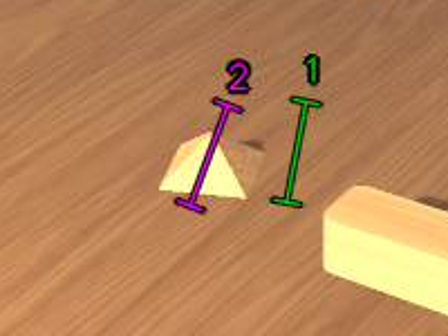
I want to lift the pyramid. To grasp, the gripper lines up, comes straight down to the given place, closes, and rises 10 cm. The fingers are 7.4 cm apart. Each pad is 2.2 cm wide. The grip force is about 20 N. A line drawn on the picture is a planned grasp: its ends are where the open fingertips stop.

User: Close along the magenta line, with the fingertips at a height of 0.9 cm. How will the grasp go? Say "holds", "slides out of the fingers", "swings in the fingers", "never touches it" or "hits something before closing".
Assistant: slides out of the fingers
